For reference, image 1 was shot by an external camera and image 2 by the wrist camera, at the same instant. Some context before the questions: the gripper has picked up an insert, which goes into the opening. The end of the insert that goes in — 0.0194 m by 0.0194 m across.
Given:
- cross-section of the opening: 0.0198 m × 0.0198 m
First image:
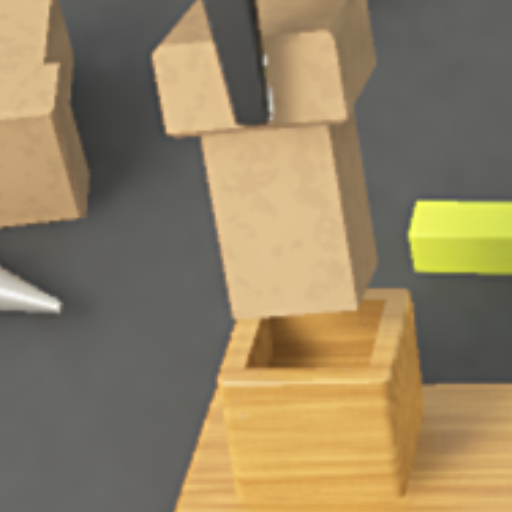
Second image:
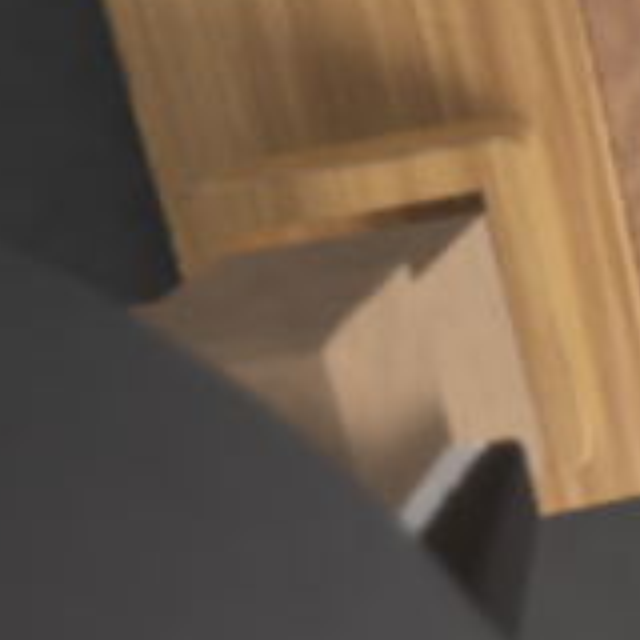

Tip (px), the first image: (307, 290)
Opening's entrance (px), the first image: (316, 333)
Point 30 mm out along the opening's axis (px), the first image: (293, 169)
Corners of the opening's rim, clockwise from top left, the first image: (265, 301), (386, 299), (369, 367), (243, 369)
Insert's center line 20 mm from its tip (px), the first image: (287, 171)
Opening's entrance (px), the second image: (386, 336)
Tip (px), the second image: (389, 358)
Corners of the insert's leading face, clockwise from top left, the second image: (225, 253), (484, 212), (546, 460), (299, 497)
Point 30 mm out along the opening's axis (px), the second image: (330, 426)
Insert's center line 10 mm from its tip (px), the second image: (350, 401)
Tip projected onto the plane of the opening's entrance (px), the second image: (402, 335)
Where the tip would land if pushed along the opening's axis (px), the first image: (314, 338)

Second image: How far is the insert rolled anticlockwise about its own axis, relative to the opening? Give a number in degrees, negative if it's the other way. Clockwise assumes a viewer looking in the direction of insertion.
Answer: 0.0

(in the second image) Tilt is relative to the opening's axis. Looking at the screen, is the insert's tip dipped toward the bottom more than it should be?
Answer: No

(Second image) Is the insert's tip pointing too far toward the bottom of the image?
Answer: No

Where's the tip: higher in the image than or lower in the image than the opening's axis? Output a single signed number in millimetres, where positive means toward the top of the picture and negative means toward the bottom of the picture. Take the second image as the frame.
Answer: 0.0

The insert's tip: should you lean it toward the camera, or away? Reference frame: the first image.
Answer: away

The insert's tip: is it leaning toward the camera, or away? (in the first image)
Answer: toward
